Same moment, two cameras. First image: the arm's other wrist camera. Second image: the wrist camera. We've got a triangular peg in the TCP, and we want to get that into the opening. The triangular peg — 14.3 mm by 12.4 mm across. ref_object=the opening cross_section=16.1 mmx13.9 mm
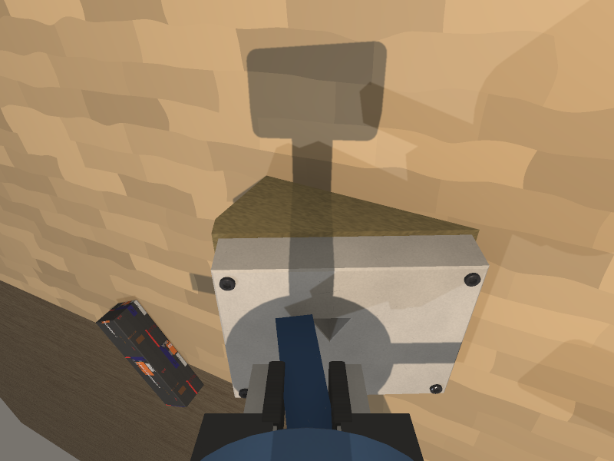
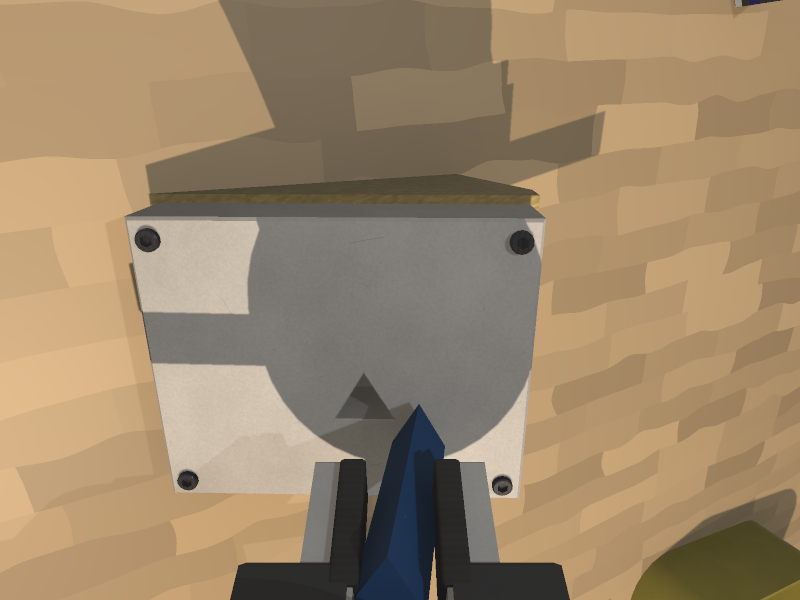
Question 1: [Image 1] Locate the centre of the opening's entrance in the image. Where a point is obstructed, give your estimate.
(330, 326)
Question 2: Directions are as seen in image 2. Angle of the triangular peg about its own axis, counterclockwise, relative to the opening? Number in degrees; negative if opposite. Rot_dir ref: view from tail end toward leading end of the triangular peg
0
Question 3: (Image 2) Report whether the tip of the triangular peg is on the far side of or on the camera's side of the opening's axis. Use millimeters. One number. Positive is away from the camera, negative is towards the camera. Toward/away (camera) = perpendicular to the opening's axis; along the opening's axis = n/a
5
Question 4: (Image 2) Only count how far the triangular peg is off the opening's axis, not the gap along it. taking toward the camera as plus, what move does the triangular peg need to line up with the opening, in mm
+5 mm
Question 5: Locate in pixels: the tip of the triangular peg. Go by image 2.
(418, 430)
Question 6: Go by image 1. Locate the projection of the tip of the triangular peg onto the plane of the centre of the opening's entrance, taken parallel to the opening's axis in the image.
(294, 317)
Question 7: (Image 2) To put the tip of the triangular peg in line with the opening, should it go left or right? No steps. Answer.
left
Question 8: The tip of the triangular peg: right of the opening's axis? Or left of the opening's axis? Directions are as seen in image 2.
right
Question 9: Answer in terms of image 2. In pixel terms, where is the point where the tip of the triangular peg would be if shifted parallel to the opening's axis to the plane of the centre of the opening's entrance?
(418, 424)
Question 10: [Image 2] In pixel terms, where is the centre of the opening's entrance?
(364, 404)
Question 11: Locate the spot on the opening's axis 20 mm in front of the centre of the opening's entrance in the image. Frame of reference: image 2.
(356, 449)
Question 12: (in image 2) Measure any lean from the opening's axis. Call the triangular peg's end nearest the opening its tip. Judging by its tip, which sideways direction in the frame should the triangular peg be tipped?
Left
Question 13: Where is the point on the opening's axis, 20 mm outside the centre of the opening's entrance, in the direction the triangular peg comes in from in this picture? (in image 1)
(334, 369)
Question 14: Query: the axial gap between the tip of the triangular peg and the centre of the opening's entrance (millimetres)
3 mm
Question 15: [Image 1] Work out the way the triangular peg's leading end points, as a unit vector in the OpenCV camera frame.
[-0.14, -0.60, 0.79]
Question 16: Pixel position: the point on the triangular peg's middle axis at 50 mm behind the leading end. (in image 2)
(388, 587)
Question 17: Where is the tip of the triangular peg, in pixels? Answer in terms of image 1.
(294, 323)
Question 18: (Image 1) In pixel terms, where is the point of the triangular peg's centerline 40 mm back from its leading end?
(309, 422)
